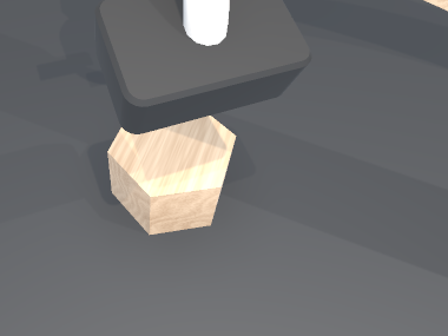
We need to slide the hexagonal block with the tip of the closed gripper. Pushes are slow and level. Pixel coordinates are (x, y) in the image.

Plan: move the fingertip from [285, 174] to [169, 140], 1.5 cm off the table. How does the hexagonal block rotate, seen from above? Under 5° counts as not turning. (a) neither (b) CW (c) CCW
c
